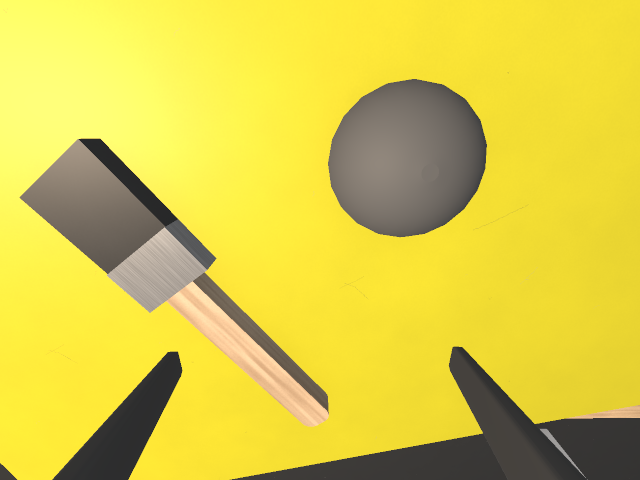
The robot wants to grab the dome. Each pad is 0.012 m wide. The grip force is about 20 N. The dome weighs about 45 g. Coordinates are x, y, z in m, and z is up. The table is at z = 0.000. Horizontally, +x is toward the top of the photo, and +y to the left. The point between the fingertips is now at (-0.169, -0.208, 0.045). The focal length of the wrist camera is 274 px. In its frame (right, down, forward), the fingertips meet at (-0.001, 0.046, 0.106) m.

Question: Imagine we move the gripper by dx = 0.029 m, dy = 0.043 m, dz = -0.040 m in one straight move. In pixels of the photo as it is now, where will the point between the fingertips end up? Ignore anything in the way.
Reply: (225, 251)

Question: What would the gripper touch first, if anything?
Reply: The paintbrush

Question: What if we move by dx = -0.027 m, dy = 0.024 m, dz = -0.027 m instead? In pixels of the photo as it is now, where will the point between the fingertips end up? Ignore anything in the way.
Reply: (268, 361)

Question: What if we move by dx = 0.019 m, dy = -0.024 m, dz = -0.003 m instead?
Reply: (381, 312)
